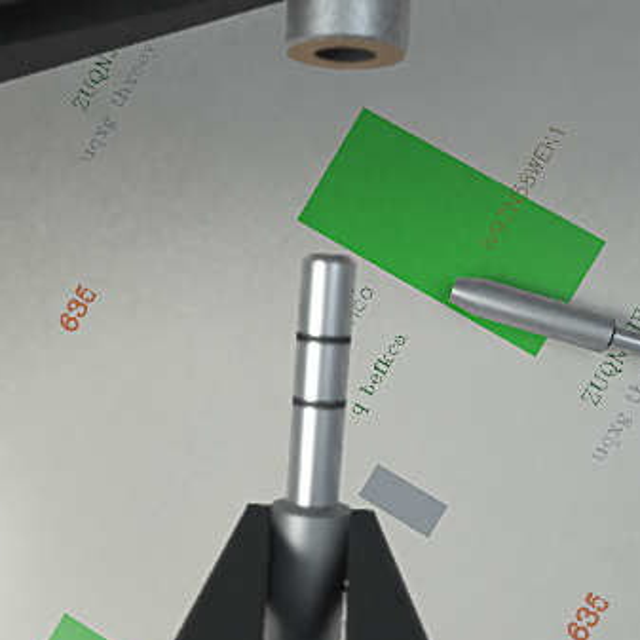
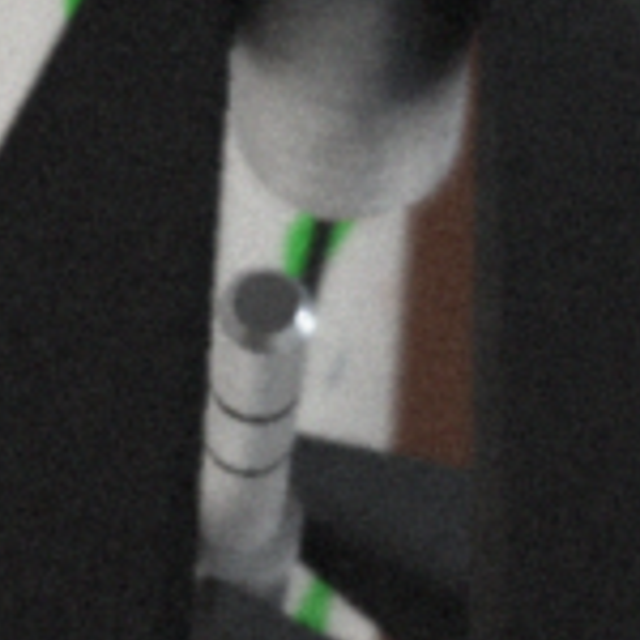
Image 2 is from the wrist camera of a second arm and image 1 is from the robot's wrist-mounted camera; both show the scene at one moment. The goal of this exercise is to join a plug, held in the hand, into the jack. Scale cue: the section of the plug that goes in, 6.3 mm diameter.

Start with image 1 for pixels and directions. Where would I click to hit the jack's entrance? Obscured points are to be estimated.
[345, 54]
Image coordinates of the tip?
[329, 254]
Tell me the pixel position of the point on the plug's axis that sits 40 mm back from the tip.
[306, 585]
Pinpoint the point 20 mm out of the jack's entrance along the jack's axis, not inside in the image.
[334, 245]
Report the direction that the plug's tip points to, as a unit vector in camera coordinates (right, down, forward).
[0.06, -0.98, -0.20]
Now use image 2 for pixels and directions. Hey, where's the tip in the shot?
[267, 302]
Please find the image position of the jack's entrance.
[346, 125]
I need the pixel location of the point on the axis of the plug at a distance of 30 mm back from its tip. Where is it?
[237, 515]
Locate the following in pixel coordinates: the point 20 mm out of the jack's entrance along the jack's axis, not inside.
[333, 306]
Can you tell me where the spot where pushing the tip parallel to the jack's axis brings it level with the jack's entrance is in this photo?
[273, 115]
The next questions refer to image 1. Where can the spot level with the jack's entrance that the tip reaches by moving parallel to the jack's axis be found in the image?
[340, 64]
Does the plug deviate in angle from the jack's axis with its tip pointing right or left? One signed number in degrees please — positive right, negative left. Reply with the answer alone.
1
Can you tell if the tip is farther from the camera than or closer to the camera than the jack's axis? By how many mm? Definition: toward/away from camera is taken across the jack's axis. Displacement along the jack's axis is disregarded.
Farther, 4.3 mm
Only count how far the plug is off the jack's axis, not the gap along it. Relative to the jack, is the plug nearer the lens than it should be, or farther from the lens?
Farther
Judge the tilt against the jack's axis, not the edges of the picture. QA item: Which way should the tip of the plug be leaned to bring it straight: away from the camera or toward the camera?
The tip should be leaned 3° away from the camera.
